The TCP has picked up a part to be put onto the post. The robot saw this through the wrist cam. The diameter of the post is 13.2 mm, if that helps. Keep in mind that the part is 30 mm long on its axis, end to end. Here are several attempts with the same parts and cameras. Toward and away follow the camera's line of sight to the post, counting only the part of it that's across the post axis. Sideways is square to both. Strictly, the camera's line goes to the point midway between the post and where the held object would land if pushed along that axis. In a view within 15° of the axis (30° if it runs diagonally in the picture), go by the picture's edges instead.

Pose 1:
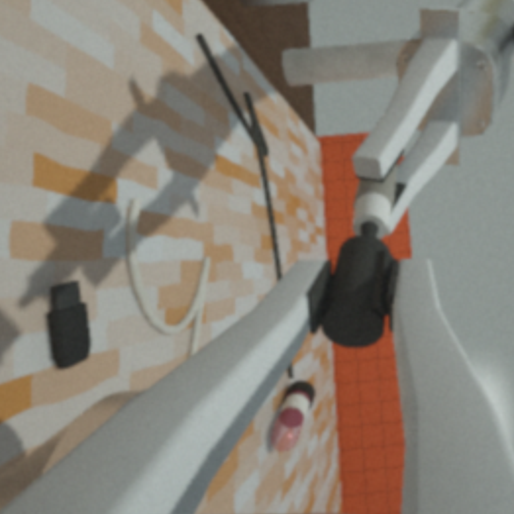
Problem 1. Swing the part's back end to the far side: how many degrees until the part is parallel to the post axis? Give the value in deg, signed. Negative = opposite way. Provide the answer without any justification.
0.0

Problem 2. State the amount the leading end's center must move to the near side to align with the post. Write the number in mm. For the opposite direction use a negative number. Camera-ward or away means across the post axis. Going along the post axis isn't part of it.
0
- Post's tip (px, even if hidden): [367, 243]

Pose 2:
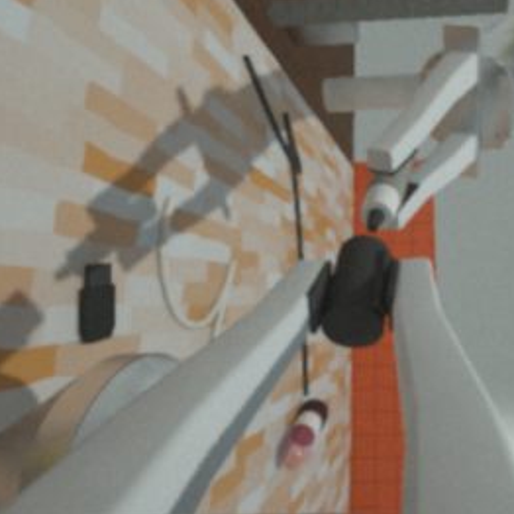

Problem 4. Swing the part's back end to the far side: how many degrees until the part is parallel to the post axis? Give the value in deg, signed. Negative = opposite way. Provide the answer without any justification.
-3.0

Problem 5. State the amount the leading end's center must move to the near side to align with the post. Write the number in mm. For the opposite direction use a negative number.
+2
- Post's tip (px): [372, 228]

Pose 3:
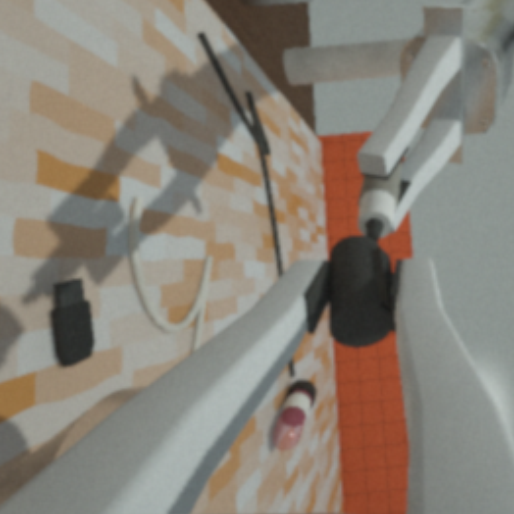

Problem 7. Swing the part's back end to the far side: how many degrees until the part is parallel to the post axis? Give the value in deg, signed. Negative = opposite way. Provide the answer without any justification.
+3.0

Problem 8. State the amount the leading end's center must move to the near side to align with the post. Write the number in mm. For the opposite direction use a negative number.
+2
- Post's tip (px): [372, 240]

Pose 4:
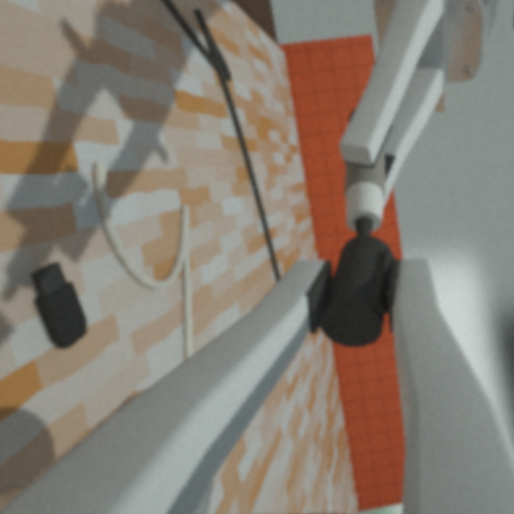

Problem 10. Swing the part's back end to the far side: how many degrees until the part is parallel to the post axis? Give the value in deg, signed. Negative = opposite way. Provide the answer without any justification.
+15.9

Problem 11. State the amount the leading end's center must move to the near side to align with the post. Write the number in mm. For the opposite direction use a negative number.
+1
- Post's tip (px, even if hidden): [363, 242]

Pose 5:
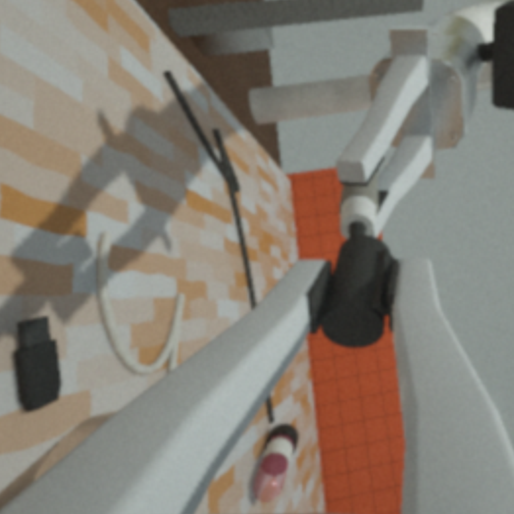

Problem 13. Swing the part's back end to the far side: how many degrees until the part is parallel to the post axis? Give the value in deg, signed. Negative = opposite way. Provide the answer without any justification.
-5.6

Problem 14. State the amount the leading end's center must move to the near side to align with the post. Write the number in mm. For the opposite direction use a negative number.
-1
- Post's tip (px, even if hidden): [356, 241]

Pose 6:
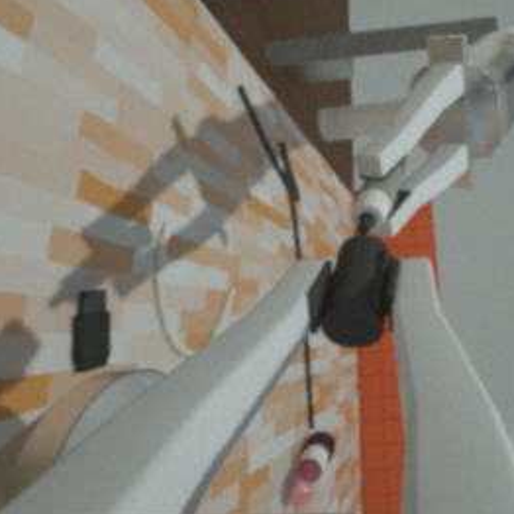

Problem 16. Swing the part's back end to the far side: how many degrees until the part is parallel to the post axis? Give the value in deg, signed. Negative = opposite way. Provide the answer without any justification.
-6.6

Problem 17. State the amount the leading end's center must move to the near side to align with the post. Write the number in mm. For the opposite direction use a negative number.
+1
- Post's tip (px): [362, 230]

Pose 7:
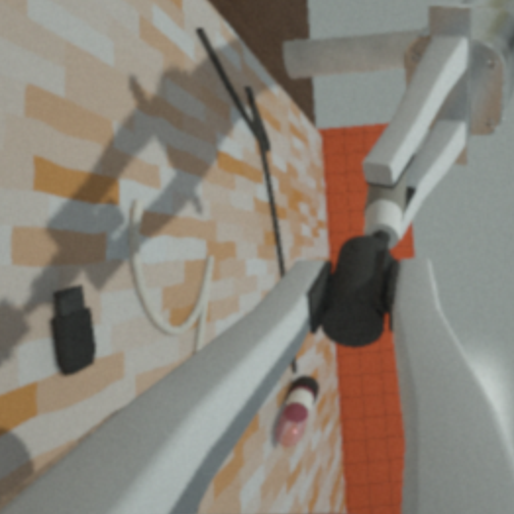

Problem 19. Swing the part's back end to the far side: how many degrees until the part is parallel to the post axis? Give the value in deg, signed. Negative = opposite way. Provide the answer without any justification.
+3.3

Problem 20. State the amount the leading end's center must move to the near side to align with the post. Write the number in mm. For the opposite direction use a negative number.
+1
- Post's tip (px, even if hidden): [379, 254]

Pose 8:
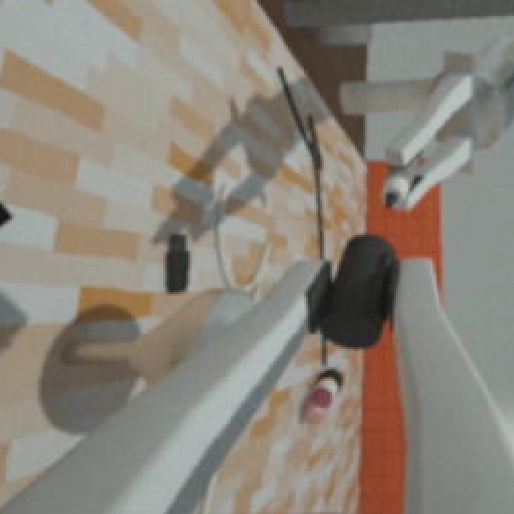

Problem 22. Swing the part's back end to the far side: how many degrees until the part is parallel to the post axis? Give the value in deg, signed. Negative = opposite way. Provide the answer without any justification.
-9.6

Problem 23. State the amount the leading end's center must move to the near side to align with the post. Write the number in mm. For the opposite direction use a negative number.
-24
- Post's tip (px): [388, 205]
